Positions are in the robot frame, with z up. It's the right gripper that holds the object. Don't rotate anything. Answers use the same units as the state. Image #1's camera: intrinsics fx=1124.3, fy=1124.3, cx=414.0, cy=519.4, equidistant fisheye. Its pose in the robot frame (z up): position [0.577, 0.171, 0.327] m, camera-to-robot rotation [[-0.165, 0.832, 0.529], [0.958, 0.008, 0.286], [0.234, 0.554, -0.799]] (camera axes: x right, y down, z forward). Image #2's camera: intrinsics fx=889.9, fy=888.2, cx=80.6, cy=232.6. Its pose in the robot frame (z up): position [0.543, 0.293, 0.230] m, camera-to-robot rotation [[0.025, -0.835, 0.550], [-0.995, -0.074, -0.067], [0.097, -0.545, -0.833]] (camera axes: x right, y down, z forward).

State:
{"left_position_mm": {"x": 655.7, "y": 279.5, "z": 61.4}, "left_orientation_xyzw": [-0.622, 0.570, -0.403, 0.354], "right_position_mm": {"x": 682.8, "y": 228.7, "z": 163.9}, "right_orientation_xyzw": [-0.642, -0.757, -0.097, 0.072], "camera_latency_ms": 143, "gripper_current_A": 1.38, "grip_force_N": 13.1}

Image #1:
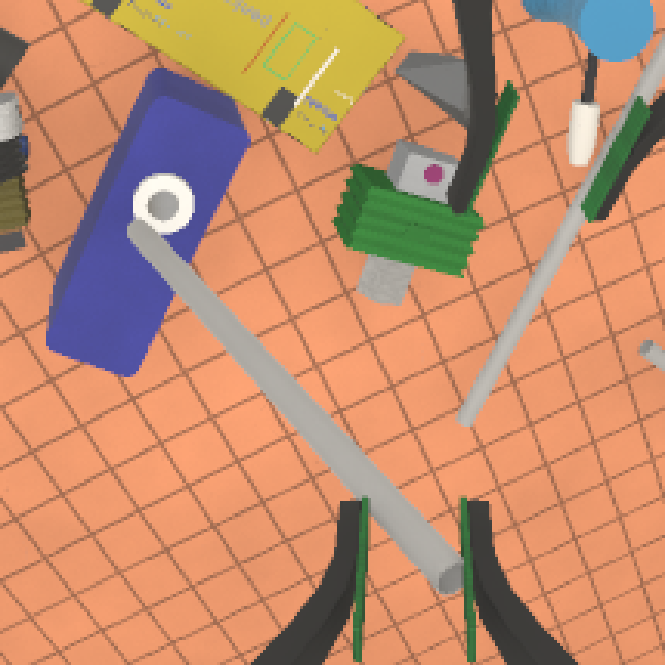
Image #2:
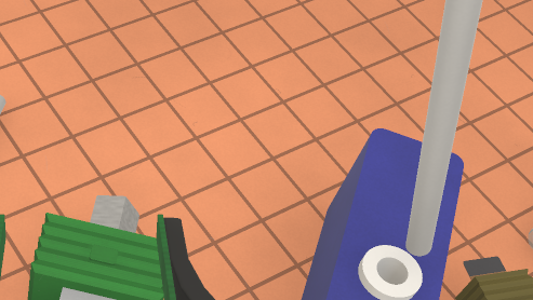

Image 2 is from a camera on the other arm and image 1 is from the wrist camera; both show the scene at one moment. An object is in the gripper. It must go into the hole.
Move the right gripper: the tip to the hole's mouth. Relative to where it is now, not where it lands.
{"x": -6.0, "y": 6.7, "z": -4.6}

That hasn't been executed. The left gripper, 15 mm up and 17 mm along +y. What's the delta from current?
{"x": 0.0, "y": 17.0, "z": 15.0}
